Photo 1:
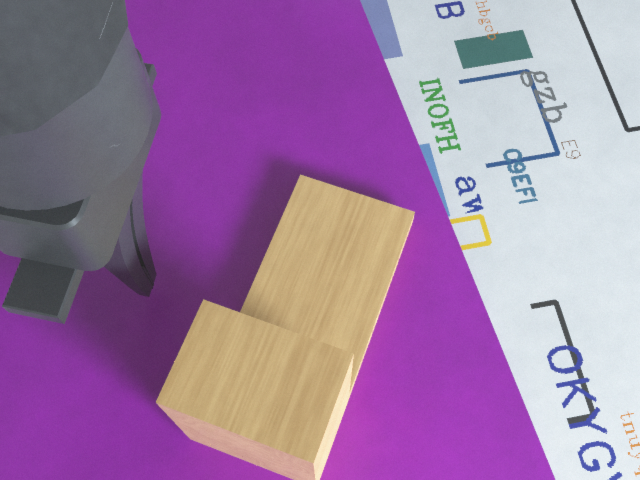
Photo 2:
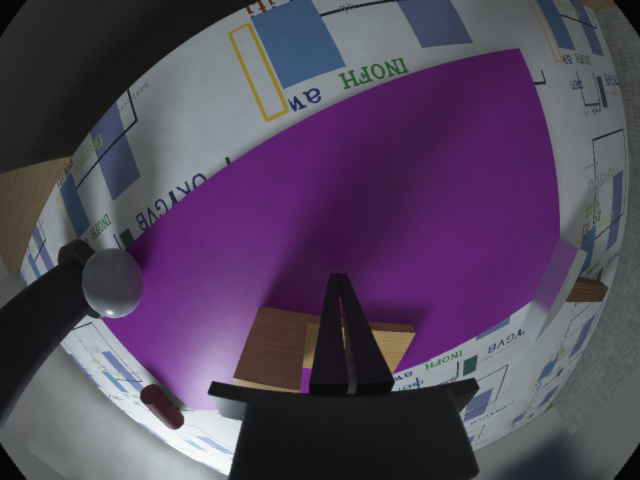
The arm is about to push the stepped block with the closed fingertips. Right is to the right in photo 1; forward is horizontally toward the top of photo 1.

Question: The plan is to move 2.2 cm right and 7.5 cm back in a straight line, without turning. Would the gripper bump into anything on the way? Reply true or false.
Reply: true
